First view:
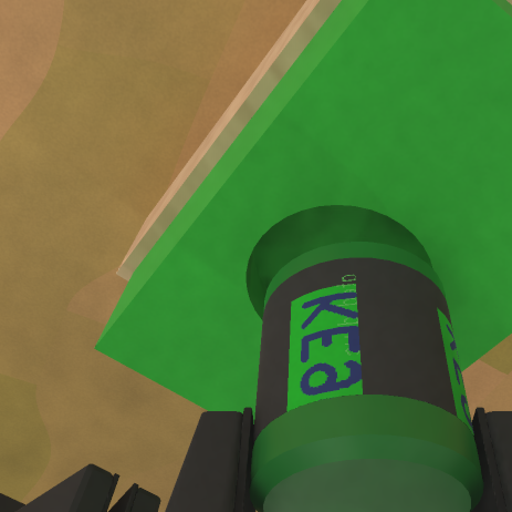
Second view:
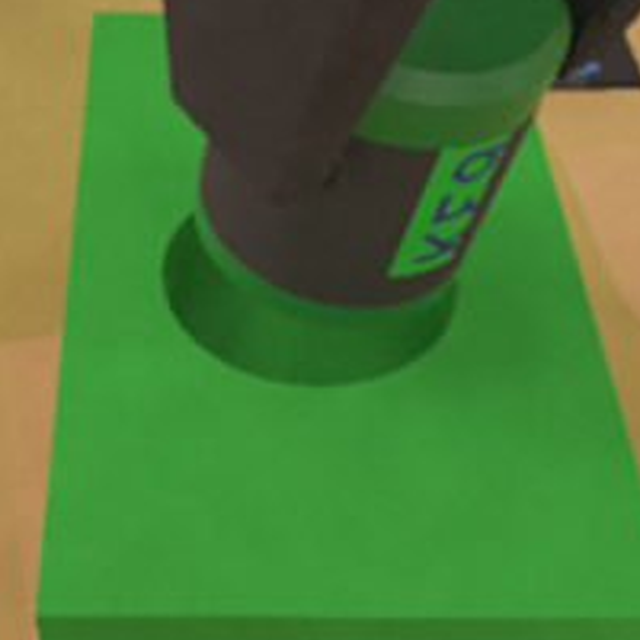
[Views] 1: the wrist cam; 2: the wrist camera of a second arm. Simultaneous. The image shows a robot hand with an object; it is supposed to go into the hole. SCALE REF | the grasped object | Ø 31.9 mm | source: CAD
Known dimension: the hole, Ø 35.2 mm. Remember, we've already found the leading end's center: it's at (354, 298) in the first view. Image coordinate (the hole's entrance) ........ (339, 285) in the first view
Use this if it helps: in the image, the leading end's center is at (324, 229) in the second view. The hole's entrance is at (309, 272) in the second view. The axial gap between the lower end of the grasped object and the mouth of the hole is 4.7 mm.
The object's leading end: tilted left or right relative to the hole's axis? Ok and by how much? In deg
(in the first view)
3.8° left
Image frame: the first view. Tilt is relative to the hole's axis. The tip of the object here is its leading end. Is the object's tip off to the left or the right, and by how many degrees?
The left, 3.8°
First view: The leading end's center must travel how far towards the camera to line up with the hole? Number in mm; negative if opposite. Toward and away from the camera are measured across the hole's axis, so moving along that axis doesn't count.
-1.0
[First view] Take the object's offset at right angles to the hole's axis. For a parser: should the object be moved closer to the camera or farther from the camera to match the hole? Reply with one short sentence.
It should be moved farther from the camera.
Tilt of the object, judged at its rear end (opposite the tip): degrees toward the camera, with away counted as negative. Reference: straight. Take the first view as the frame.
-9.5°
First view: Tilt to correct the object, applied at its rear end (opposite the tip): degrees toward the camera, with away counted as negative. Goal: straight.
9.5°
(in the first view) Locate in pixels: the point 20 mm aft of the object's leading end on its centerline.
(359, 395)
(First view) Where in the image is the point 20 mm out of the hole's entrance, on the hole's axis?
(335, 363)
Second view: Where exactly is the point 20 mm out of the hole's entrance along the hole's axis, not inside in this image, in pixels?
(321, 142)
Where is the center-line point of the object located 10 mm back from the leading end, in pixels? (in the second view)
(345, 171)
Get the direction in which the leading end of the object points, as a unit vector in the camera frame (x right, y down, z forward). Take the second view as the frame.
[-0.16, 0.62, 0.77]
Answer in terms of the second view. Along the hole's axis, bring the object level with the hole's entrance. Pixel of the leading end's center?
(321, 257)
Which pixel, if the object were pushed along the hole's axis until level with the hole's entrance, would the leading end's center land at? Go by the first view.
(354, 282)
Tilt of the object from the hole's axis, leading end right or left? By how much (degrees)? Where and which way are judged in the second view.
9.4° left
